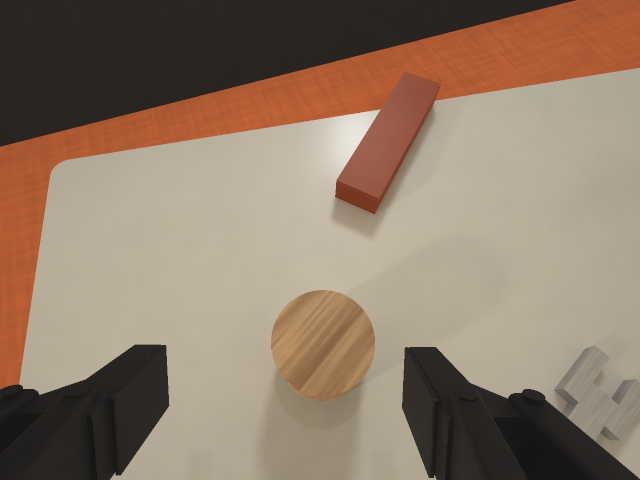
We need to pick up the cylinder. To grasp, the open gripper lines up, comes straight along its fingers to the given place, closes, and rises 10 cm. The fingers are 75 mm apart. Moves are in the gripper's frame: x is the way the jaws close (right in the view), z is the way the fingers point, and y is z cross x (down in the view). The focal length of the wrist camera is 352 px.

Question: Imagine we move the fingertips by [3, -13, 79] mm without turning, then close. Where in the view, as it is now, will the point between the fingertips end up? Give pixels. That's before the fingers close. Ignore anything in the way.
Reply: [304, 276]

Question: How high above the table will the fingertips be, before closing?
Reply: 44 mm

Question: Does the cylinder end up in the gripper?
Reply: No.
